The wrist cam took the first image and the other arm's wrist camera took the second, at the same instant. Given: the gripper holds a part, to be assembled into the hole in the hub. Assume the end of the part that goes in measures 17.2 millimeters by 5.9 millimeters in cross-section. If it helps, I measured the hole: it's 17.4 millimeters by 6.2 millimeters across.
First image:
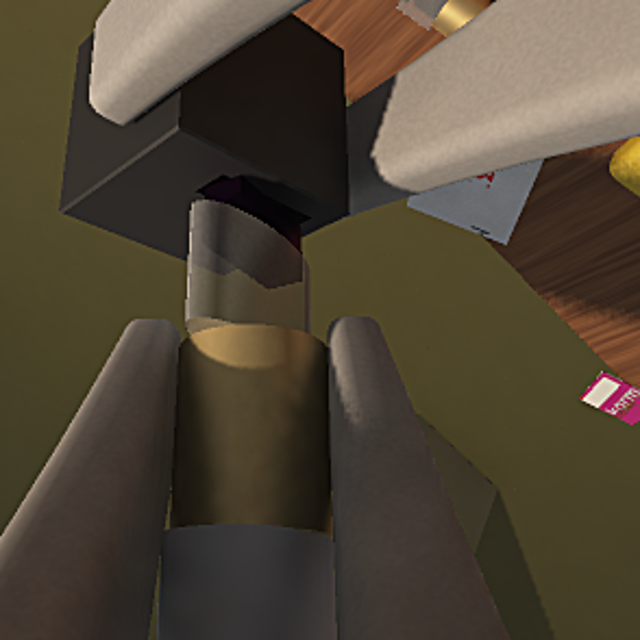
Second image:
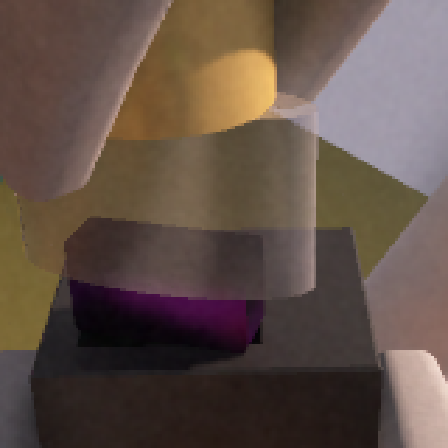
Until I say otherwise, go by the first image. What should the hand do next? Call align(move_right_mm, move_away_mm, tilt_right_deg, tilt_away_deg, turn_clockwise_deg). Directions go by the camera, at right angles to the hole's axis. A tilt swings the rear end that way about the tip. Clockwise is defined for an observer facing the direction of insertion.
align(-0.1, -0.1, 0, 0, -16)
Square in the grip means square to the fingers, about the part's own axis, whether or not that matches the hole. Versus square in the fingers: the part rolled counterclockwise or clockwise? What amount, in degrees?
counterclockwise, 28°
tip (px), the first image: (255, 206)
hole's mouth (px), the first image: (255, 205)
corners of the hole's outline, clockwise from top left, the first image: (195, 191), (223, 174), (311, 218), (283, 232)
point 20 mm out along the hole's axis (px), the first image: (253, 332)
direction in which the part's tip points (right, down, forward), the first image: [0.00, -0.93, 0.38]
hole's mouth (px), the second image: (171, 328)
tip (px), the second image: (170, 327)
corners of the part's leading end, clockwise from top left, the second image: (102, 302), (259, 323), (243, 354), (80, 331)
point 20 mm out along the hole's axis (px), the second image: (157, 129)
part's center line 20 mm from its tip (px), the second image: (156, 127)
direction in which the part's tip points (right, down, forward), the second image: [0.00, 0.83, 0.55]
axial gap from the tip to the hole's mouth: 0.2 mm
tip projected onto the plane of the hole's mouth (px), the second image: (170, 328)
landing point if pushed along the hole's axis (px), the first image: (255, 205)
